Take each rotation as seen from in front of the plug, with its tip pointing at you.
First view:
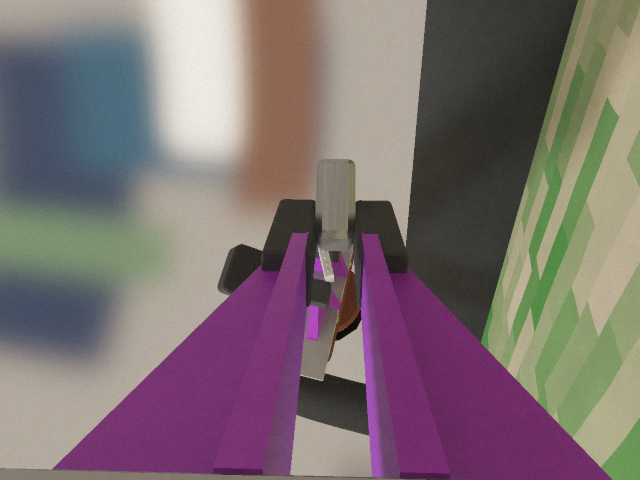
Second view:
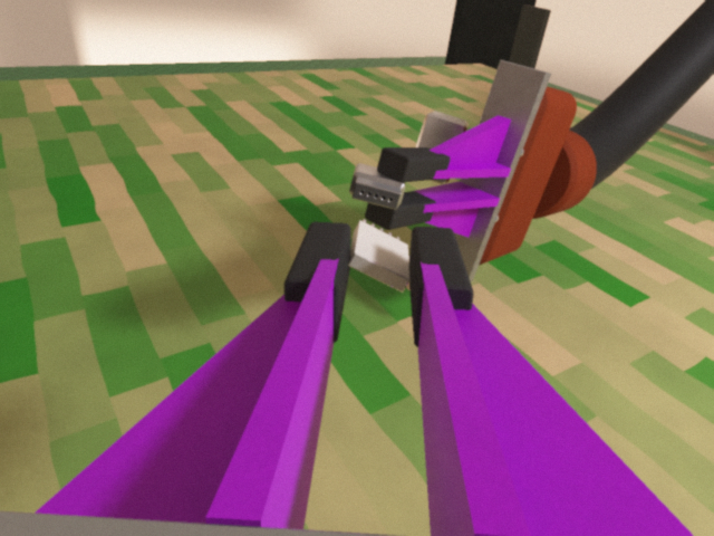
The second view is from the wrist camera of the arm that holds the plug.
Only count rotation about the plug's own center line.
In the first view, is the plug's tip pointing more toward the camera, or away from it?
Toward
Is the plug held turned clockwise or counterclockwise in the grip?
Counterclockwise
